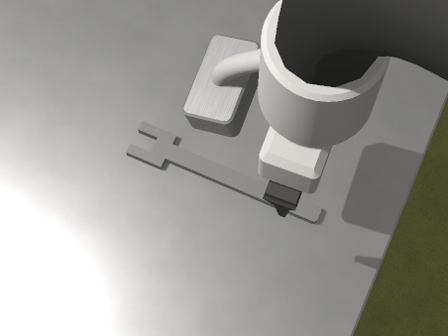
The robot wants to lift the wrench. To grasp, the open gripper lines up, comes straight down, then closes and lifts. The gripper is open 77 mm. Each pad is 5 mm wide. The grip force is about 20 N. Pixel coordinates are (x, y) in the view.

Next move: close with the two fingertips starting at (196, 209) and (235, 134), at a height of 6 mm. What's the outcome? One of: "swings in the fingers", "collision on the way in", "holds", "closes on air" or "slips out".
holds
